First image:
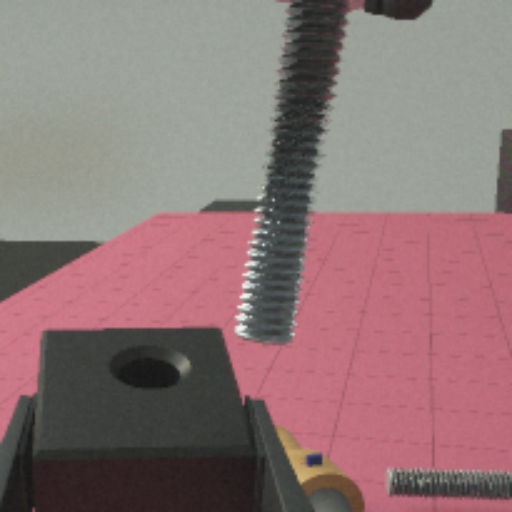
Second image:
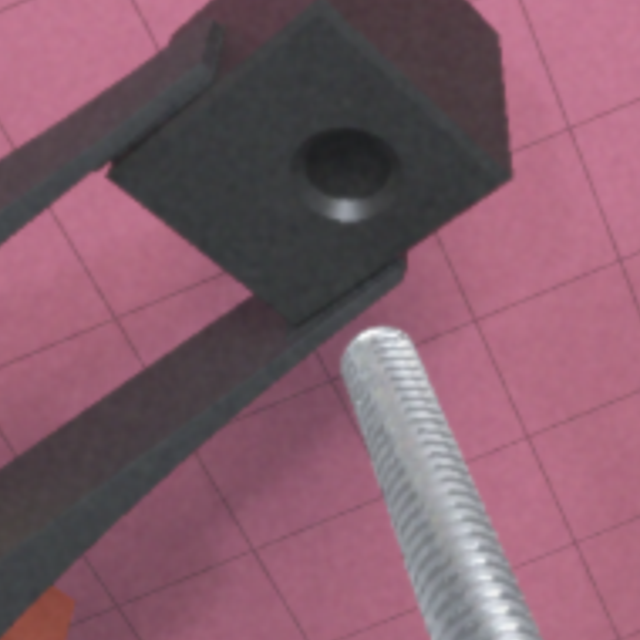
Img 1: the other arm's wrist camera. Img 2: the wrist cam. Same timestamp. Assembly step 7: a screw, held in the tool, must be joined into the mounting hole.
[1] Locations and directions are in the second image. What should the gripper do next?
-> Swing the screw's back end 17 degrees left and 8 degrees away from the camera, pivoting on its leading end. Move the screw 0.63 cm left and 1.95 cm toward the camera. Then slide it straight in.
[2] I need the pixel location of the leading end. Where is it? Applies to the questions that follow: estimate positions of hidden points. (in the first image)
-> [263, 338]
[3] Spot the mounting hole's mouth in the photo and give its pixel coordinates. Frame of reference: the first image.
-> [149, 366]
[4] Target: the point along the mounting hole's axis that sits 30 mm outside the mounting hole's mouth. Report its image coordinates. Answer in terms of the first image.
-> [154, 212]
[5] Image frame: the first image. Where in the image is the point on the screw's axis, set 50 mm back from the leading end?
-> [316, 21]
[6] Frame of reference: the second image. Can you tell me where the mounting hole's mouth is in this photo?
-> [346, 175]
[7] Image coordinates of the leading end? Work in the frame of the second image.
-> [377, 356]
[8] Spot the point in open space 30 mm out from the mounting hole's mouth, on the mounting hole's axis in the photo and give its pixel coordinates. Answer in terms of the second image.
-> [322, 349]
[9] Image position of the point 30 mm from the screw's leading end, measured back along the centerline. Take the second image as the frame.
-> [449, 546]
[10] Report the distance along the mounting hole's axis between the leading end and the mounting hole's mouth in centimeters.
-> 1.17 cm
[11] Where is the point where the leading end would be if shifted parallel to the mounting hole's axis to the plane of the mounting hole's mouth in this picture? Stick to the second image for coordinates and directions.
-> [381, 292]
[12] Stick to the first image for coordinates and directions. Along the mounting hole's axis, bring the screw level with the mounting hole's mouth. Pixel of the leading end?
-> [257, 396]
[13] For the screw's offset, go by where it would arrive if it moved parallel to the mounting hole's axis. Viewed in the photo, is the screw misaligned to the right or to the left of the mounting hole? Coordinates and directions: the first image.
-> Right
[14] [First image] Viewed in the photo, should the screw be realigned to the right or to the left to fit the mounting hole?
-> Left
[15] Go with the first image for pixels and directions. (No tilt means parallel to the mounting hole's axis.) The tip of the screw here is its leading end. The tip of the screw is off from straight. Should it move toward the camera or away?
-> away
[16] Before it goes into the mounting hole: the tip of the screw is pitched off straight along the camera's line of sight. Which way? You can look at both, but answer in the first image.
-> Toward the lens
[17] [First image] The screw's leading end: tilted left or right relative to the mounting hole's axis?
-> Left
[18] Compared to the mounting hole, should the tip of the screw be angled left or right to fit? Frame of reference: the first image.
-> Right.
